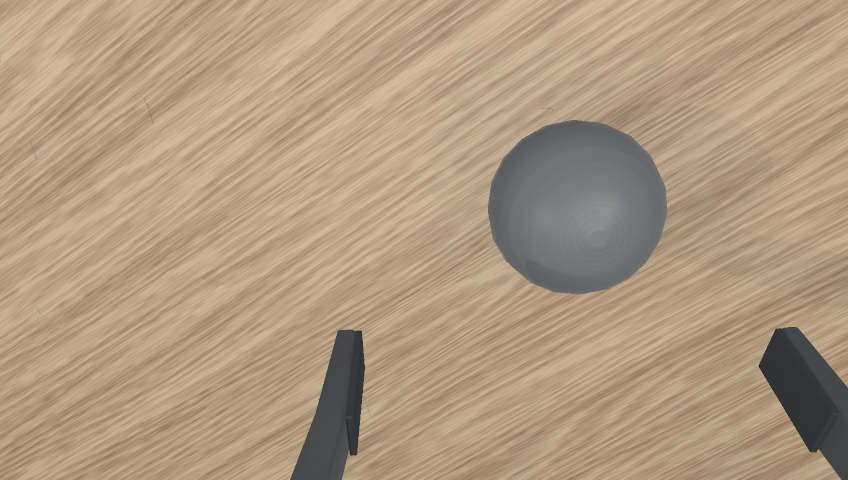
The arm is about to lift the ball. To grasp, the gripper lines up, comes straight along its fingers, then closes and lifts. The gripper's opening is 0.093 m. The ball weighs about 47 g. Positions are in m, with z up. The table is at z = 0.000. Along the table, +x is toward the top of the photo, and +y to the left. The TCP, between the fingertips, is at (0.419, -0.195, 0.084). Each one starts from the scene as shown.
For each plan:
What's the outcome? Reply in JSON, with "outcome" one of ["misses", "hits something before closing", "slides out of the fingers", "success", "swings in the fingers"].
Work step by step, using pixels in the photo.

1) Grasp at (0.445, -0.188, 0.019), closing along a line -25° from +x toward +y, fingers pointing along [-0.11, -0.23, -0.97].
Open fingertips: (439, 290) and (576, 28)
Their height above the table: 0.019 m
Way in: clear.
The fingers overlap it by 0.020 m from their tips.
They meet a corner or a slope.
That's too steep for friction to hold.
Answer: {"outcome": "slides out of the fingers"}

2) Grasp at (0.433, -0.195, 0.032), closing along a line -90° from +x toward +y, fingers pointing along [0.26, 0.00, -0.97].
Open fingertips: (376, 218) and (683, 217)
Their height above the table: 0.032 m
Way in: clear.
The fingers overlap it by 0.021 m from their tips.
Width at the pads: 0.051 m
Once gripped, the pads press on it about 10° from head-on.
Weight: about 47 g
Center of mass: (574, 207)
The pads can hold that.
Answer: {"outcome": "success"}

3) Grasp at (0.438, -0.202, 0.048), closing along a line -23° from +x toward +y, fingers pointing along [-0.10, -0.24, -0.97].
Open fingertips: (493, 356) and (654, 59)
Their height above the table: 0.048 m
Way in: clear.
The fingers overlap it by 0.003 m from their tips.
They meet a corner or a slope.
That's too steep for friction to hold.
Answer: {"outcome": "slides out of the fingers"}
